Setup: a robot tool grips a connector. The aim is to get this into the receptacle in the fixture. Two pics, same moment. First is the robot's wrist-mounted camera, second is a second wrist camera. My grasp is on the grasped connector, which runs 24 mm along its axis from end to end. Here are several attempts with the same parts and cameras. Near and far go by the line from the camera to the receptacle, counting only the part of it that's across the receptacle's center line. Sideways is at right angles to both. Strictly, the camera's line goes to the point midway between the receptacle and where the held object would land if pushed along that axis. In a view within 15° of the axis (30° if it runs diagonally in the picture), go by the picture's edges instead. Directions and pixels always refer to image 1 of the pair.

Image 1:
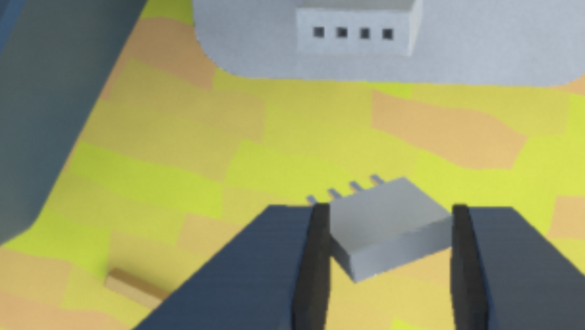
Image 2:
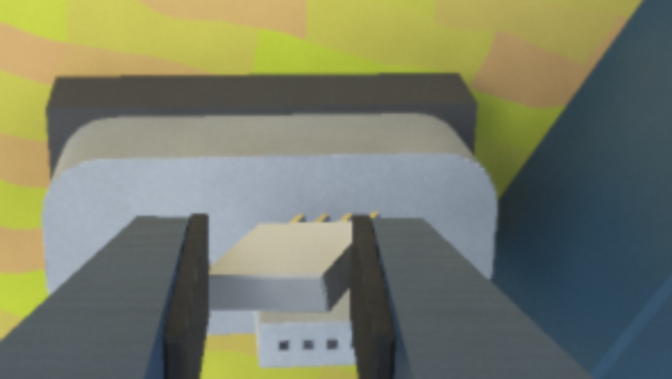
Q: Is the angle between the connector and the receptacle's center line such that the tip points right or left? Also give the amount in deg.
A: left, 25°

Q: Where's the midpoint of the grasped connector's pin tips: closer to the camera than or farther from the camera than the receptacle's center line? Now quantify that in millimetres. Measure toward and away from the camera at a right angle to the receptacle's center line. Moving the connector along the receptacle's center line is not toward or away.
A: farther, 21.0 mm
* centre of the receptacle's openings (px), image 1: (353,33)
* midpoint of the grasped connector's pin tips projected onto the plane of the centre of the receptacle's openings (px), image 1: (347,173)
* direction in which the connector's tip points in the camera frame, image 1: [-0.41, -0.29, 0.86]

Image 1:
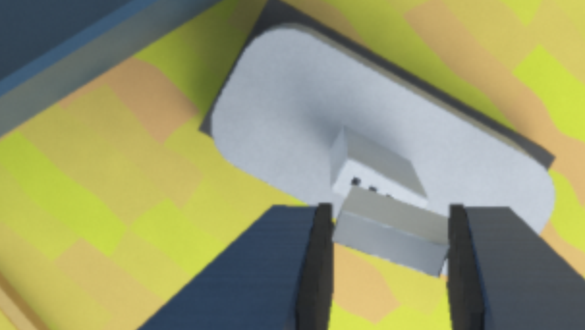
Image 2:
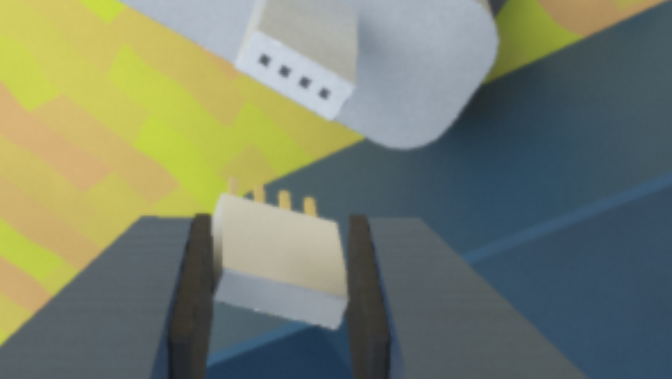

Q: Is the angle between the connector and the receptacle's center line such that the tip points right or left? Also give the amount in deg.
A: right, 8°

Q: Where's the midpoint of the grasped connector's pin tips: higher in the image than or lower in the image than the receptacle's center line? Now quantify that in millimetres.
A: higher, 5.2 mm
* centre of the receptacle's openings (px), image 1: (380,195)
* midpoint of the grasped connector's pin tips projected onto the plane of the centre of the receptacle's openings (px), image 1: (387,167)
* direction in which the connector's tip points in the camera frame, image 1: [0.03, -0.16, 0.99]

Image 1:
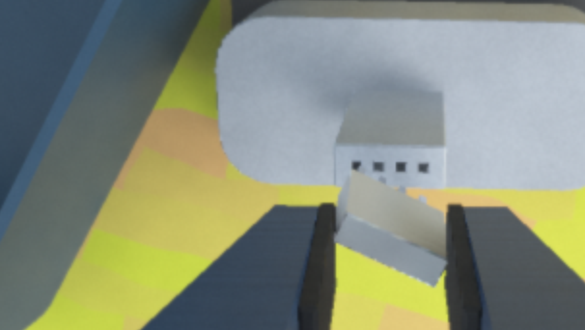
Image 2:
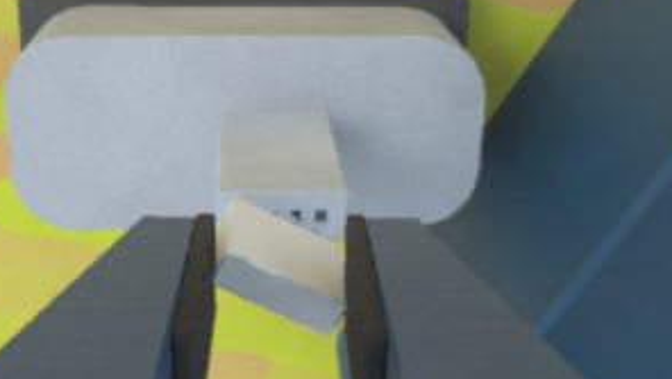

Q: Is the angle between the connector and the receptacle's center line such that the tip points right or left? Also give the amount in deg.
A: left, 3°

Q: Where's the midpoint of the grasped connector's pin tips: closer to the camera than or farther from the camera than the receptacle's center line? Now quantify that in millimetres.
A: farther, 1.7 mm
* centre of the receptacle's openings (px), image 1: (389,167)
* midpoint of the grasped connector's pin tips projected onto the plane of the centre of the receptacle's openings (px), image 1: (392,177)
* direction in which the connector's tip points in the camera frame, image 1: [-0.02, -0.32, 0.95]

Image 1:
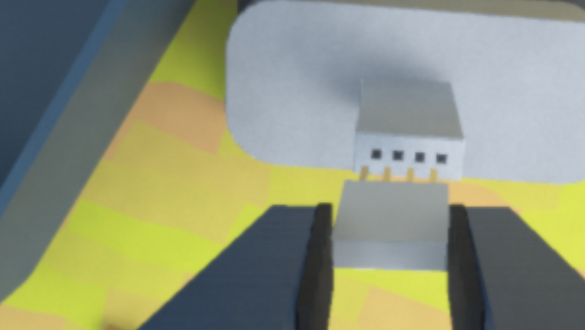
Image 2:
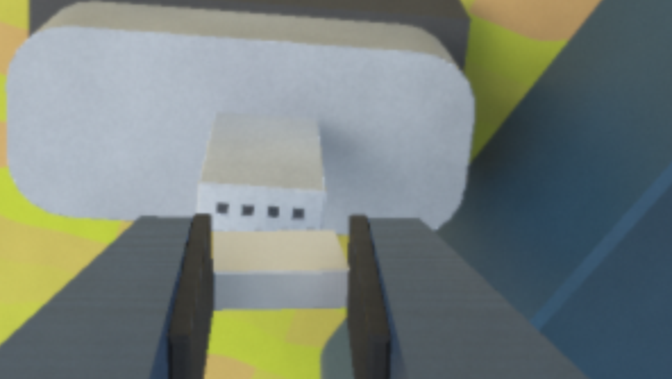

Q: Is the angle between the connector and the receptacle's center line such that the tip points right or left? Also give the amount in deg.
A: right, 4°

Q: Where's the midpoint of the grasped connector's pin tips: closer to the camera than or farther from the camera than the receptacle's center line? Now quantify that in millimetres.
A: closer, 0.2 mm
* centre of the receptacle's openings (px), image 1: (408,156)
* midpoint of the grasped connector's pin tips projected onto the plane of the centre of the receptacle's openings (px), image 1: (399,155)
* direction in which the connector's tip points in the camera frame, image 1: [0.04, -0.43, 0.90]

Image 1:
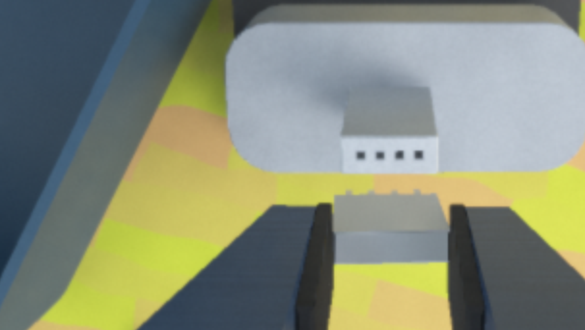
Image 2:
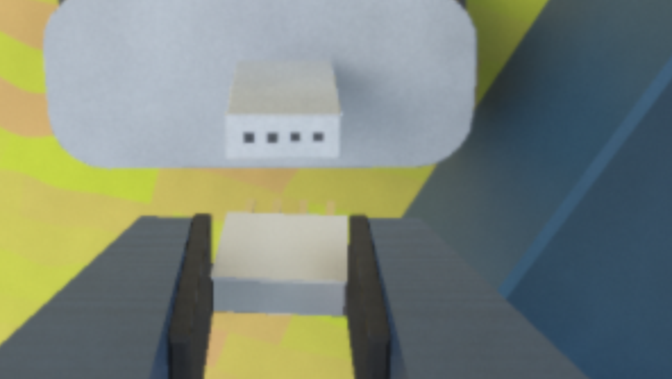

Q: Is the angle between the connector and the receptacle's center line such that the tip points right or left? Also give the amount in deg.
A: left, 3°

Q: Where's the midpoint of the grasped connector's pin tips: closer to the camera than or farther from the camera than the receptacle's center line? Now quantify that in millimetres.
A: closer, 1.7 mm
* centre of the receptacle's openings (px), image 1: (389,155)
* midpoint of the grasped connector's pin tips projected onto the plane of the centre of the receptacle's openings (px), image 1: (384,146)
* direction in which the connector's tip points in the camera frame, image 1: [-0.09, -0.24, 0.97]
